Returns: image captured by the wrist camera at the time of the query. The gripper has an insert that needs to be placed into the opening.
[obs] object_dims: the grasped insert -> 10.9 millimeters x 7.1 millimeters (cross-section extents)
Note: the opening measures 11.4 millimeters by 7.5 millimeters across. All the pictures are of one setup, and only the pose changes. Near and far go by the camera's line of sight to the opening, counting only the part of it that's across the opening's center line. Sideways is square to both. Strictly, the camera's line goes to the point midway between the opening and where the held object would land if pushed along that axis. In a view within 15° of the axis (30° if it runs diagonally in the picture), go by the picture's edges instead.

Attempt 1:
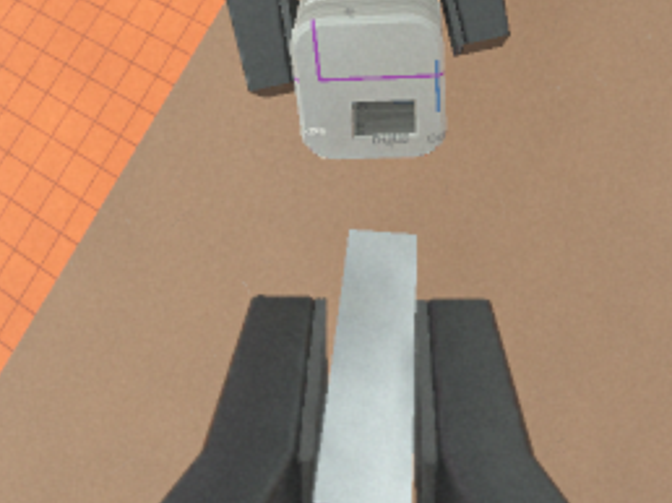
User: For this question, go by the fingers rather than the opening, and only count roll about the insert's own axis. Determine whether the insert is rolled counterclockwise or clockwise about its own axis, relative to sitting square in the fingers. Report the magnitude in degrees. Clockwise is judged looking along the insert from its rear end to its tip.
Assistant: Clockwise, 1°
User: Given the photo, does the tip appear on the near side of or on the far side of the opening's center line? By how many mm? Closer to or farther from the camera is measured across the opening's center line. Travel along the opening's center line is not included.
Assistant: Far side, 9 mm
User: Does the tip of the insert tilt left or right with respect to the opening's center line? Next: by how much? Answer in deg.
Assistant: Right, 2°
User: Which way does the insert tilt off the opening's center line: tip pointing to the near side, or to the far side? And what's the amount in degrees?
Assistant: Far side, 3°
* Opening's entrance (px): (383, 119)
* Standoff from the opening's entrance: 21 mm

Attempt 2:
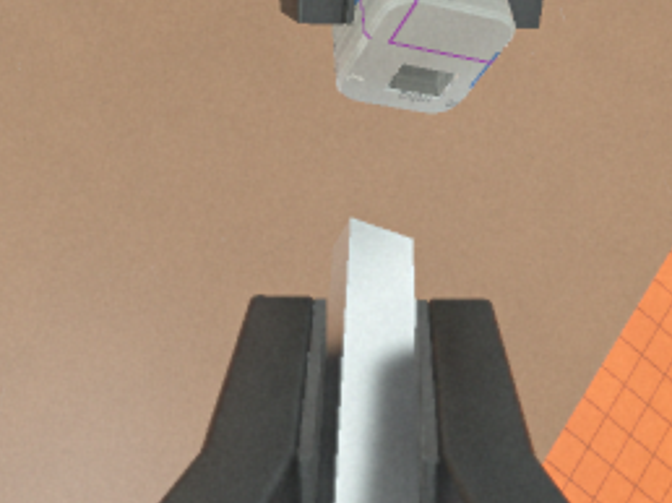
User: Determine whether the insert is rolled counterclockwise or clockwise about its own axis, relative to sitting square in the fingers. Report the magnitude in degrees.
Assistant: Clockwise, 24°
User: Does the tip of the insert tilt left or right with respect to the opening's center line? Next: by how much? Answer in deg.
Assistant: Right, 5°
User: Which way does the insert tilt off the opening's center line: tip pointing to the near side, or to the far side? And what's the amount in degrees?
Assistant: Far side, 17°
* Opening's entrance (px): (421, 82)
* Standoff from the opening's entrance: 30 mm

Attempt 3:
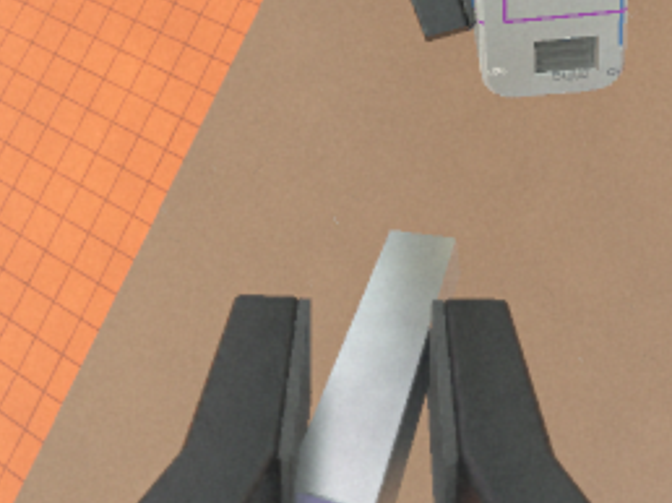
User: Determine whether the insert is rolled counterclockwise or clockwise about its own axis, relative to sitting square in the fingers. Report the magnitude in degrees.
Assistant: Counterclockwise, 10°
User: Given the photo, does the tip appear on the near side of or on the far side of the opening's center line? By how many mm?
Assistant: Far side, 9 mm
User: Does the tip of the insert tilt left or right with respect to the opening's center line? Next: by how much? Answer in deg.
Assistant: Right, 16°
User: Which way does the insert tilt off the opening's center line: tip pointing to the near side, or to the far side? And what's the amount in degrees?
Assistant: Far side, 10°
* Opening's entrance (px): (565, 56)
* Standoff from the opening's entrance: 30 mm

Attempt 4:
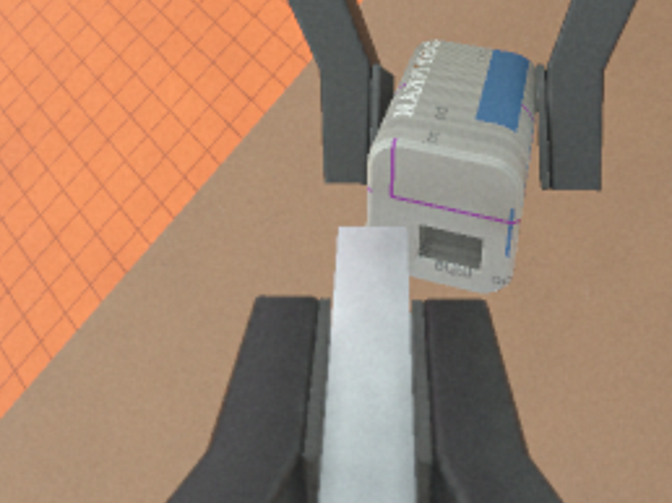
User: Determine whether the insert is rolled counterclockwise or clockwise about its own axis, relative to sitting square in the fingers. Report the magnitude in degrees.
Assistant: 0°
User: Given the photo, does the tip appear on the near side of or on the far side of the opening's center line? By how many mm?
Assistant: Near side, 8 mm
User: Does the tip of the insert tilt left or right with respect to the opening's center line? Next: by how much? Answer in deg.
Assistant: Left, 15°
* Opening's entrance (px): (449, 249)
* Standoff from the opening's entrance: 12 mm

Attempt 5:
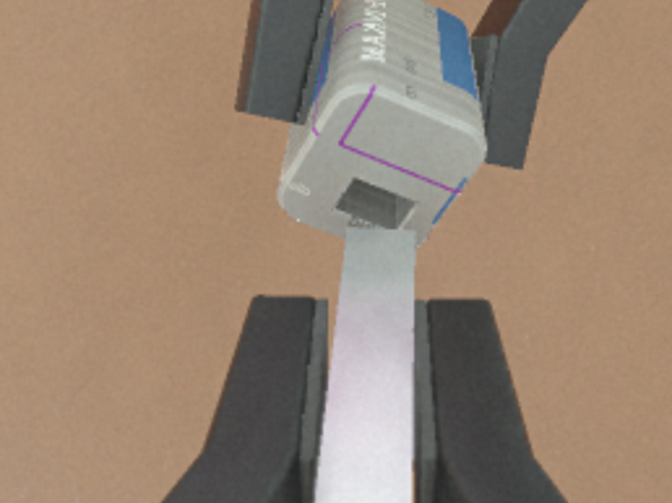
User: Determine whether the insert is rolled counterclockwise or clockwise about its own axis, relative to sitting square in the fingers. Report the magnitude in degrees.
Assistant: 0°
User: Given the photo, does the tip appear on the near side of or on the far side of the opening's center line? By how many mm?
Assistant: Far side, 4 mm
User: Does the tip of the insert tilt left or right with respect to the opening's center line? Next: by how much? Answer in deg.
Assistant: Right, 2°
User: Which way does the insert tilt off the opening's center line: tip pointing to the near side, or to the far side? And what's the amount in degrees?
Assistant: Far side, 1°
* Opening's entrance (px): (375, 207)
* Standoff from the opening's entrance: 4 mm

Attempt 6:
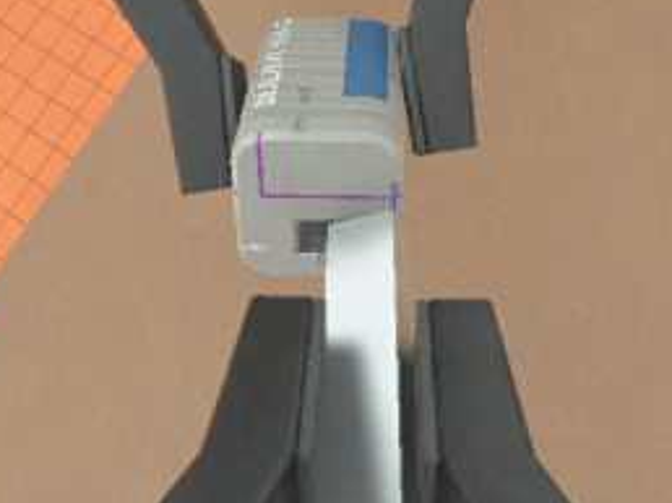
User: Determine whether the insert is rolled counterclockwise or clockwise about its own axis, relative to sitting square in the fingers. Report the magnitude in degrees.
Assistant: Counterclockwise, 23°
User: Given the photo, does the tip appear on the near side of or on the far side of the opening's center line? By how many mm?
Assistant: Near side, 4 mm
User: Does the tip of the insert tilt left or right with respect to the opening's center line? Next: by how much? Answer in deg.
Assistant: Left, 2°
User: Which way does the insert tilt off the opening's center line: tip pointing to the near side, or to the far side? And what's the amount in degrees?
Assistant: Near side, 10°
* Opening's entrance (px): (331, 239)
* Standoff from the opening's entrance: 1 mm

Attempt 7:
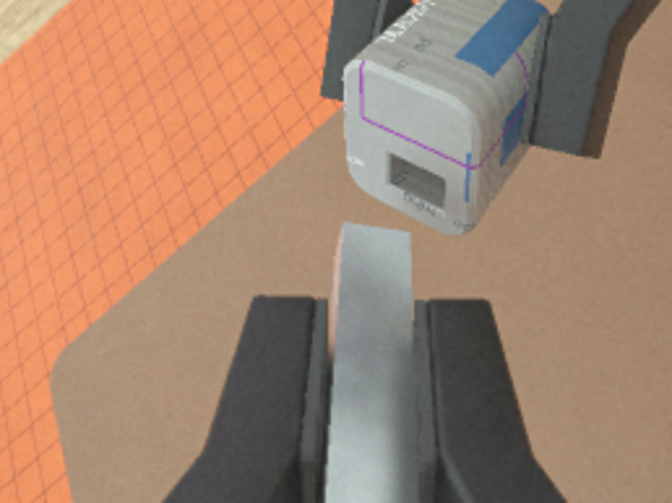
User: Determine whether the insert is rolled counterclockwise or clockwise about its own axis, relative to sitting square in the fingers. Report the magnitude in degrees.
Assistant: Clockwise, 10°
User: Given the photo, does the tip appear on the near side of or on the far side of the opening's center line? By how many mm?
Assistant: Far side, 1 mm
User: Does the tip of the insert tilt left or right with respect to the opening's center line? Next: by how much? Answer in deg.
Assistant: Left, 29°
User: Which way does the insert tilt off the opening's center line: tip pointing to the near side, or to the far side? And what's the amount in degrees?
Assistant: Far side, 19°
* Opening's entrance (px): (415, 182)
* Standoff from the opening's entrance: 13 mm
